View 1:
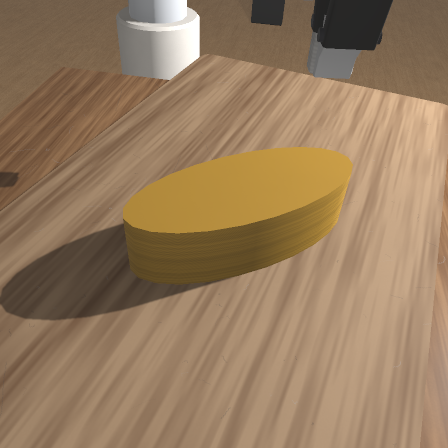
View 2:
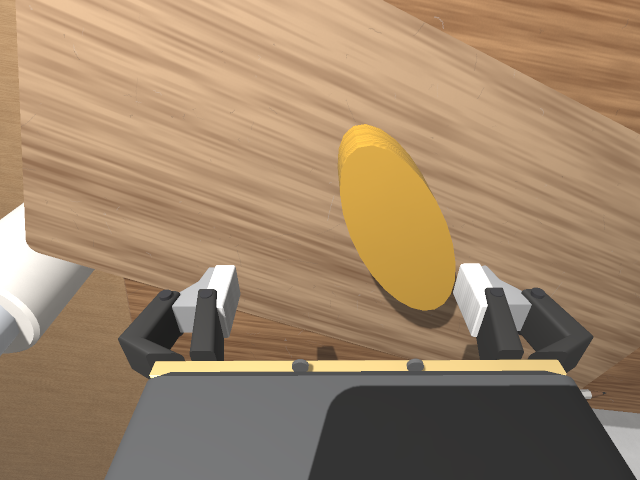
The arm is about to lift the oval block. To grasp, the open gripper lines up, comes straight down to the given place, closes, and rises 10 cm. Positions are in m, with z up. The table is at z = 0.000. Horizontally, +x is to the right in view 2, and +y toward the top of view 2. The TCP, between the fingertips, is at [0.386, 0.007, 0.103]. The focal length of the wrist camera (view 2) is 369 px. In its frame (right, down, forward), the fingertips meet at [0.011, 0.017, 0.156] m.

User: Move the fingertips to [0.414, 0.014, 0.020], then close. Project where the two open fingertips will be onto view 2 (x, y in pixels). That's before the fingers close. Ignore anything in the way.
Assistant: [309, 179] and [463, 178]

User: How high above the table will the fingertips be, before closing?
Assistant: 0.020 m

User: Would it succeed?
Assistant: Yes

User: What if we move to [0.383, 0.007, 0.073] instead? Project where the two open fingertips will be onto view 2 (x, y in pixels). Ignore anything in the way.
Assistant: [244, 240] and [432, 239]

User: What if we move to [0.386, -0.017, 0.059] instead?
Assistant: [258, 259] and [423, 258]

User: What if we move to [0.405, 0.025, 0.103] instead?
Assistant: [282, 244] and [516, 243]

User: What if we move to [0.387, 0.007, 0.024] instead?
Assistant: [264, 193] and [417, 192]
